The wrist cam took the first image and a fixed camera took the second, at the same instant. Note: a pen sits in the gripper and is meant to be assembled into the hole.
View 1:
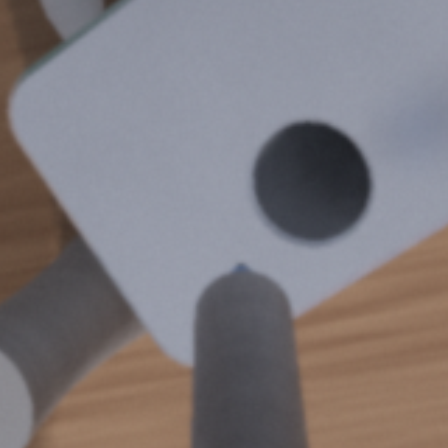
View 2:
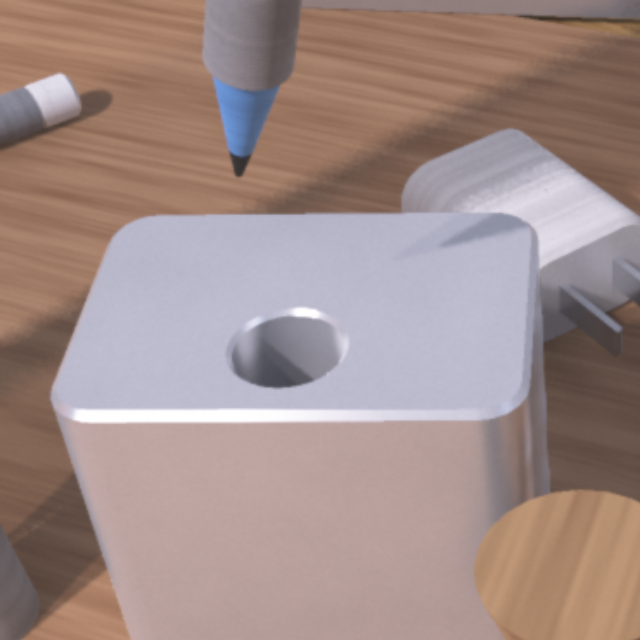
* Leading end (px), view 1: (240, 267)
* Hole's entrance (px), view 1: (309, 182)
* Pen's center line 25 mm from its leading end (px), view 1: (244, 337)
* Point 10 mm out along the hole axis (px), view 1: (287, 202)
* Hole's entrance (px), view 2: (287, 347)
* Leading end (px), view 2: (238, 174)
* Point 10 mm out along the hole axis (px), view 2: (276, 289)
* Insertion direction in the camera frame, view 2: [0.03, 0.73, 0.68]
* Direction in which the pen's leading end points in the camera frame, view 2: [-0.22, 0.58, 0.78]
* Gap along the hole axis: 29 mm
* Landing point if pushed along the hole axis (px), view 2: (274, 356)
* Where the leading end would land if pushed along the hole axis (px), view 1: (309, 202)

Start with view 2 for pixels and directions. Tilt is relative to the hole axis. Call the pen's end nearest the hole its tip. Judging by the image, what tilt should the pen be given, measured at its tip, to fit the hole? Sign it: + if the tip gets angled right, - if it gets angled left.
11°

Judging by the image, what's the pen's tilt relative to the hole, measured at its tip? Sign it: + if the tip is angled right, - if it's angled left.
-11°

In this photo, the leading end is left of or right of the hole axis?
Left

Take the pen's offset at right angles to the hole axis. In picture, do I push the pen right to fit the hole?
Yes

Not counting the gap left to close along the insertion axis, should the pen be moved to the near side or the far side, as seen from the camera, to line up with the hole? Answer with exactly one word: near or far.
far

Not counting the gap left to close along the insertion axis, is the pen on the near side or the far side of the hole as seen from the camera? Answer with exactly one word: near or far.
near

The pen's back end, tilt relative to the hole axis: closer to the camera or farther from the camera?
Closer
